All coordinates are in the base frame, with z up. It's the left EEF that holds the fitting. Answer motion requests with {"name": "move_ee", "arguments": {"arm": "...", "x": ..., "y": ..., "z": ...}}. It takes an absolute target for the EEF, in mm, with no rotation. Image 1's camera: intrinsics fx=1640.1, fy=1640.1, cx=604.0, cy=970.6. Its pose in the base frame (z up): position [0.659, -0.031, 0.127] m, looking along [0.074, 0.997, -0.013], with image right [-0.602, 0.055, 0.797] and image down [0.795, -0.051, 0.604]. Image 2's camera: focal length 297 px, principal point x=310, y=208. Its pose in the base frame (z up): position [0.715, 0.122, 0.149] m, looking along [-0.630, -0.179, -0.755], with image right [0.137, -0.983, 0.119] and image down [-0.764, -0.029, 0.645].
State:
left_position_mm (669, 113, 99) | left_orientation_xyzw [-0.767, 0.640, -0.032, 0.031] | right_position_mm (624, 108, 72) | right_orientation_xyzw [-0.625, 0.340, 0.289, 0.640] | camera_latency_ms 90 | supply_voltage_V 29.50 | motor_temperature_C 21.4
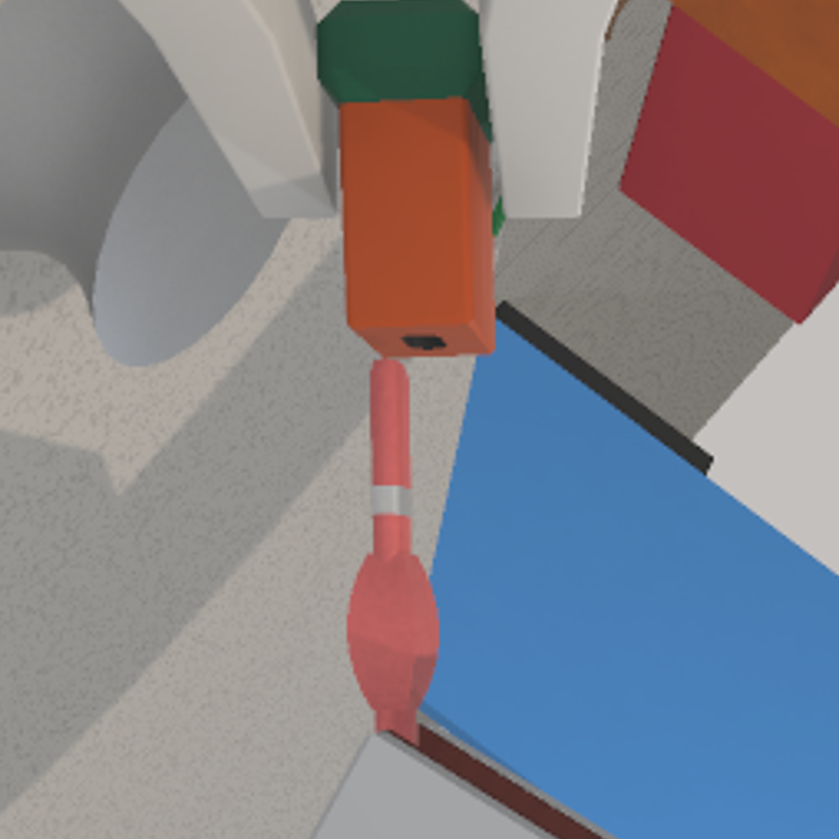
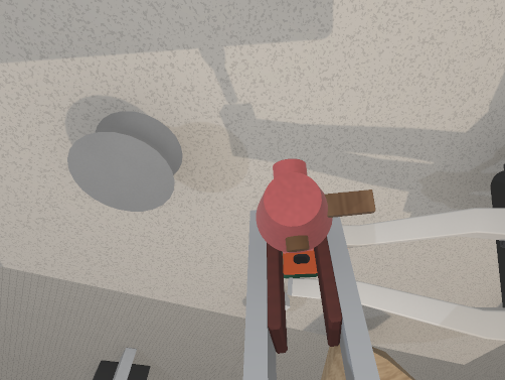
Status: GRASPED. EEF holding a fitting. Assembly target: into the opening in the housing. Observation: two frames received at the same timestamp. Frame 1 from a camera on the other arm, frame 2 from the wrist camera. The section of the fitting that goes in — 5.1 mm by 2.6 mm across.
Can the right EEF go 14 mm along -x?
{"name": "move_ee", "arguments": {"arm": "right", "x": 610, "y": 108, "z": 72}}
